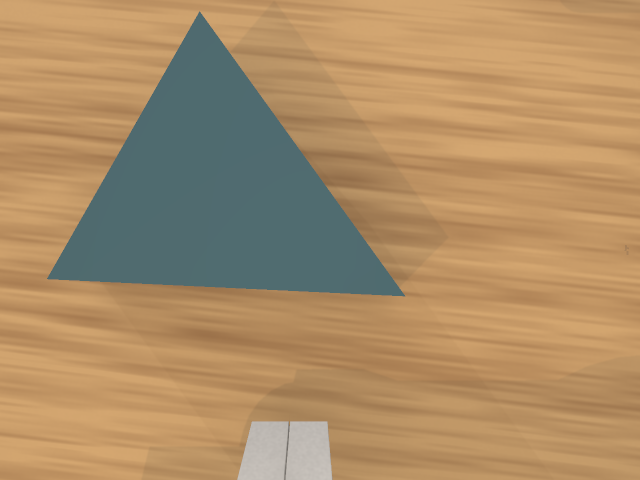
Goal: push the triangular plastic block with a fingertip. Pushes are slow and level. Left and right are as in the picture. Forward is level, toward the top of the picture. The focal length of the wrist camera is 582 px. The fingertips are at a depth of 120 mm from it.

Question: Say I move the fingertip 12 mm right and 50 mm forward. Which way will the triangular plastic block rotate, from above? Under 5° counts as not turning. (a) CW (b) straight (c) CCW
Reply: c

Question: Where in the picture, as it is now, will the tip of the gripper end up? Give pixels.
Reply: [346, 209]

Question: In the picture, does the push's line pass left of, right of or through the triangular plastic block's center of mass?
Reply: Right of it

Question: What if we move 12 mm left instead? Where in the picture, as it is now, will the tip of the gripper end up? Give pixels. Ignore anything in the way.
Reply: [232, 449]

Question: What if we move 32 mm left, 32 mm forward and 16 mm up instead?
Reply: [111, 294]

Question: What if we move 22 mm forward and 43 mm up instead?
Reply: [267, 374]
